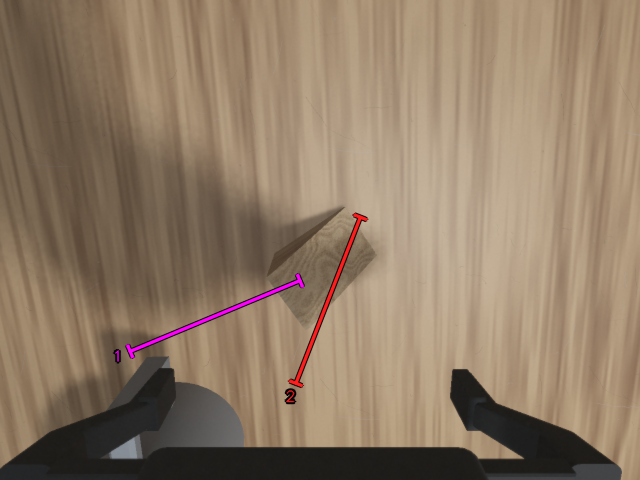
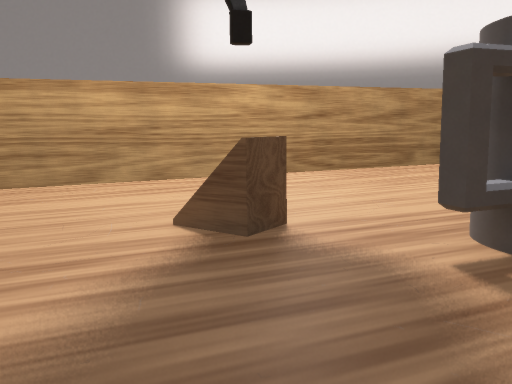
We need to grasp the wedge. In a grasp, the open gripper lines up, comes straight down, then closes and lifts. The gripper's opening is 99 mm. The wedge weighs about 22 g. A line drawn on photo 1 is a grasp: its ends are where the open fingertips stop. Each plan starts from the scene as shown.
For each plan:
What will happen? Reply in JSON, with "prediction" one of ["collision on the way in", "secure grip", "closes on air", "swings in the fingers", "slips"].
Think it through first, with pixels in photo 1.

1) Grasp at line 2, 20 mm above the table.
Open fingertips: [295, 383] and [360, 217]
Way in: clear.
The fingers overlap it by 19 mm from their tips.
They meet a corner or a slope.
That's too steep for friction to hold.
Answer: {"prediction": "slips"}

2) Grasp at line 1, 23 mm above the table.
Open fingertips: [130, 351] and [299, 280]
Way in: a finger hits the wedge at [304, 299].
Answer: {"prediction": "collision on the way in"}
